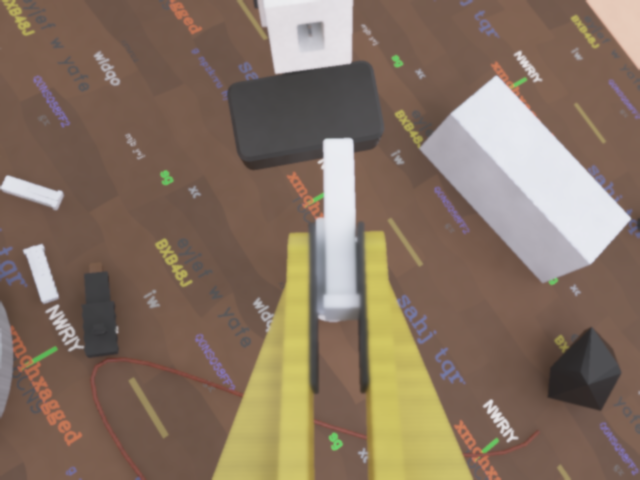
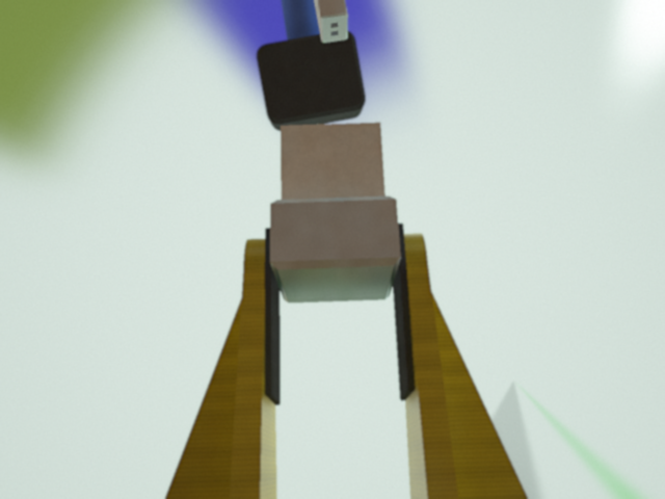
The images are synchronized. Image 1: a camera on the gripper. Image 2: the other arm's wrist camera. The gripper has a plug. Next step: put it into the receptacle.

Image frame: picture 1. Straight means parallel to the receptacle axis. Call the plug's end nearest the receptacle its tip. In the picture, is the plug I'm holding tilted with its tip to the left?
No
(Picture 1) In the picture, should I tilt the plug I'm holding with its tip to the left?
Yes
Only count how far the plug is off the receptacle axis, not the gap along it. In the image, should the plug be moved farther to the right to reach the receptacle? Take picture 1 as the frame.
No
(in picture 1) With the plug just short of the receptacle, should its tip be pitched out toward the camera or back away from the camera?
Back away from the camera
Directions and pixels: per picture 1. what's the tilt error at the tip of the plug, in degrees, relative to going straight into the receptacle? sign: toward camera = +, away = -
+2°
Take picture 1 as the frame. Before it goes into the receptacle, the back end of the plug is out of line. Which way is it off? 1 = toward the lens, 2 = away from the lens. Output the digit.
2
